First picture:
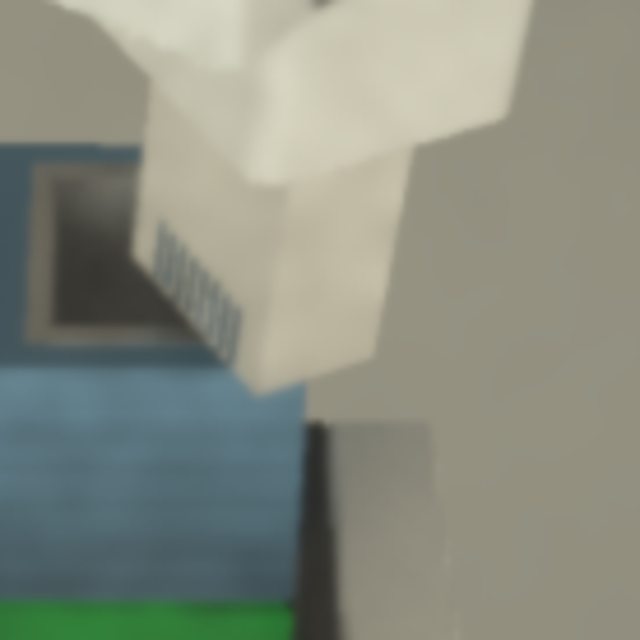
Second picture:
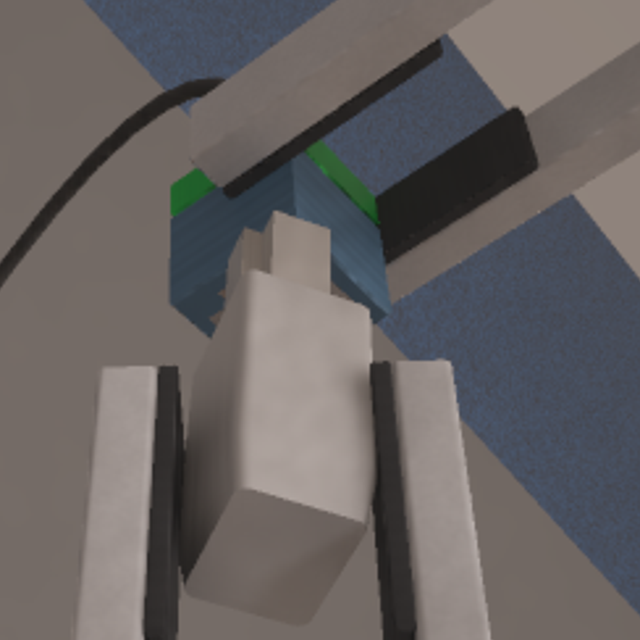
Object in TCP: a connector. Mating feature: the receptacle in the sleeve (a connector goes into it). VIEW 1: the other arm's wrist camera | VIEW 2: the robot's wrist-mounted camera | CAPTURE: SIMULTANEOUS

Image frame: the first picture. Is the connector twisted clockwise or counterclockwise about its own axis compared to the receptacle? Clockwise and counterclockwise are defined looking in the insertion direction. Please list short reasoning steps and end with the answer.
Across its tip, its midline runs from [172, 332] to [325, 285]
Matched to the receptacle, that would run from [160, 303] to [339, 314]
So it's rolled about 30° counterclockwise
Final answer: Counterclockwise
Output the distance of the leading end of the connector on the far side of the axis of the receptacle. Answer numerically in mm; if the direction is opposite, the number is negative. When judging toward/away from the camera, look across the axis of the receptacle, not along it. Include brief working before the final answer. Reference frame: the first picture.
The first picture: tip at [250, 308], receptacle at [120, 250]
The second picture: tip at [282, 258], receptacle at [281, 310]
Let g be the gap along the axis, d the offset away from the first picture's camera, and s the offset to the right in the first picture
s ≈ 6.5 mm
In the first picture it looks -2.8 mm out along the axis: 0.77 g + 0.64 d - 0.02 s = -2.8
In the second picture it looks 0.5 mm across the axis (right is positive): -0.83 d - 0.55 s = 0.5
Solving: g = 0.6 mm, d = -4.9 mm
Final answer: -4.9
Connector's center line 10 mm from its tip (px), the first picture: [274, 146]
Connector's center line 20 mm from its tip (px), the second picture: [278, 376]
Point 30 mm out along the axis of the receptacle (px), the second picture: [295, 508]
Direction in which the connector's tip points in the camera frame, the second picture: [0.02, -0.62, 0.78]
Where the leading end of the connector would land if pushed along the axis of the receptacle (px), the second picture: [282, 255]
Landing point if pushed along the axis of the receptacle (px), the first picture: [249, 318]
